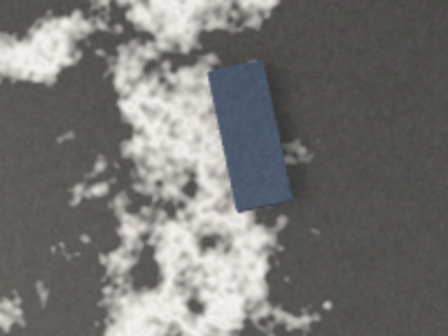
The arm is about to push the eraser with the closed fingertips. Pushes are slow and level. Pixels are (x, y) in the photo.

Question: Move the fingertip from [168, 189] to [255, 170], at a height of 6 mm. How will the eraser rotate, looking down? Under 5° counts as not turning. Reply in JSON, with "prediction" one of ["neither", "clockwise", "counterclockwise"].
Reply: {"prediction": "counterclockwise"}
